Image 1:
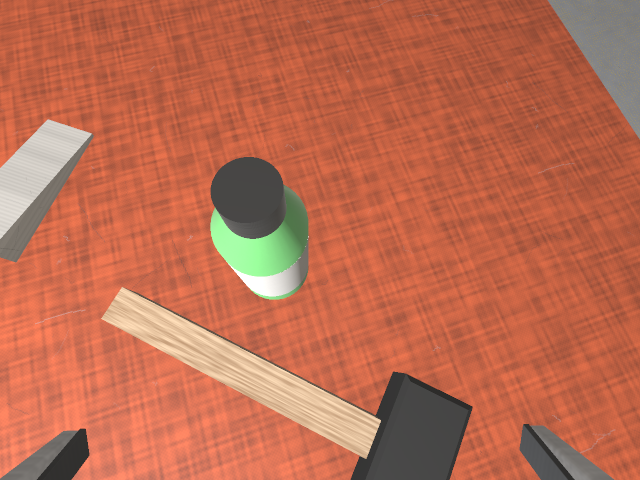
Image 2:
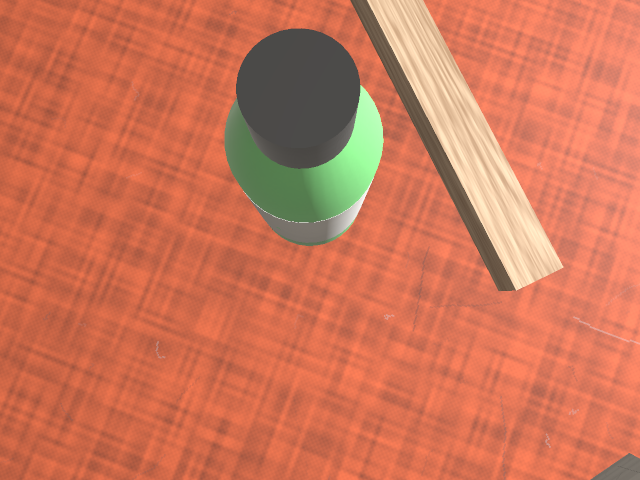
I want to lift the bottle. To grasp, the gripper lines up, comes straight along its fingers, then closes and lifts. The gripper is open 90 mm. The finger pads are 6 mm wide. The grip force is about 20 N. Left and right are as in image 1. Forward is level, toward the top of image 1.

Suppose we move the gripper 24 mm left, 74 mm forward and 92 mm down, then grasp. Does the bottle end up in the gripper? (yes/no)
yes

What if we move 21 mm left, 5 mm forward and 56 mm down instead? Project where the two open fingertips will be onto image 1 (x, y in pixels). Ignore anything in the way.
(120, 391) and (375, 389)

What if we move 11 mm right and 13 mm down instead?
(165, 429) and (536, 425)

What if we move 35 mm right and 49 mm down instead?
(279, 409) and (544, 406)
